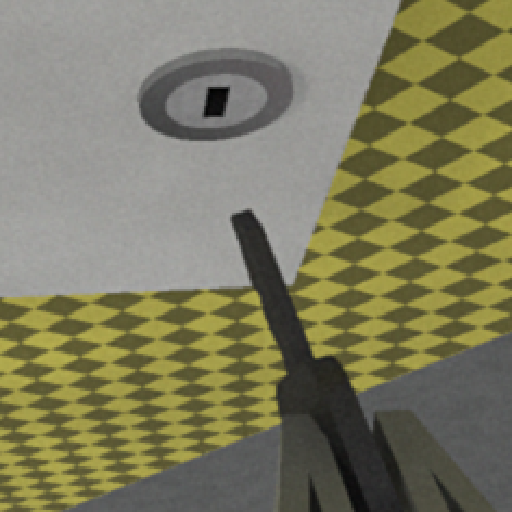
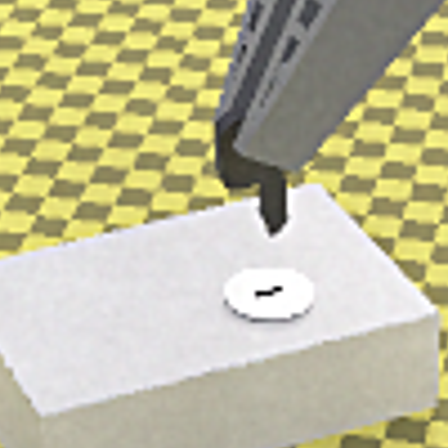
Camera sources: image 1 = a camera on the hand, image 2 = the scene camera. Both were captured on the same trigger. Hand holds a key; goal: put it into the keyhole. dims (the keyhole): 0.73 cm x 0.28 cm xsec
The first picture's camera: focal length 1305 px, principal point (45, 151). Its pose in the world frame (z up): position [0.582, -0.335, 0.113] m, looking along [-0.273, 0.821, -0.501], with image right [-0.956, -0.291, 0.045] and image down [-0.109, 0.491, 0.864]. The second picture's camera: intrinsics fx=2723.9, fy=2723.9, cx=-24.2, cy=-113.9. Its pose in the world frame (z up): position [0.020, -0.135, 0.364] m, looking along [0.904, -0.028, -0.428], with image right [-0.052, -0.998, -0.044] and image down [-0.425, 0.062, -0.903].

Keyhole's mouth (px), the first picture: (216, 102)
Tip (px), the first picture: (239, 213)
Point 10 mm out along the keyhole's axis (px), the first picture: (225, 171)
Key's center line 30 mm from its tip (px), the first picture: (335, 457)
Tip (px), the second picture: (272, 231)
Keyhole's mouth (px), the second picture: (268, 292)
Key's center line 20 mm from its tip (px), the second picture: (268, 172)
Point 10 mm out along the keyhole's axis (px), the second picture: (268, 253)
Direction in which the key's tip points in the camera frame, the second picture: [0.12, 0.72, 0.69]
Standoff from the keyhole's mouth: 16.1 mm
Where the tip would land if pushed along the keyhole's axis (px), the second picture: (272, 294)
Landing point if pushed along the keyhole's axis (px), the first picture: (224, 100)

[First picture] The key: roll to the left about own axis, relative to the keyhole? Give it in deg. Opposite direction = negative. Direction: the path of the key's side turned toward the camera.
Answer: 0

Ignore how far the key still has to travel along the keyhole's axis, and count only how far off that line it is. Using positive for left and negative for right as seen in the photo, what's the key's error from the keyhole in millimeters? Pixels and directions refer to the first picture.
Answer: -1.1 mm

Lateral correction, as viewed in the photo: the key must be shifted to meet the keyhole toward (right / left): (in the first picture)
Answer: Left

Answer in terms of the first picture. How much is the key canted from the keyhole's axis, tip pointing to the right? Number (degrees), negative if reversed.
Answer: -13

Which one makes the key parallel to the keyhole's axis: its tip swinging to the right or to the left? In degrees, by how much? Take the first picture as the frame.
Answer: Right, 13°

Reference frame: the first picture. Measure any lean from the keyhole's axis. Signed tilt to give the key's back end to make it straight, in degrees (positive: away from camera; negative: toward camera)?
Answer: -13°

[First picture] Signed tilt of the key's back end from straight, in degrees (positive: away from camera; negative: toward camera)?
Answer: +13°
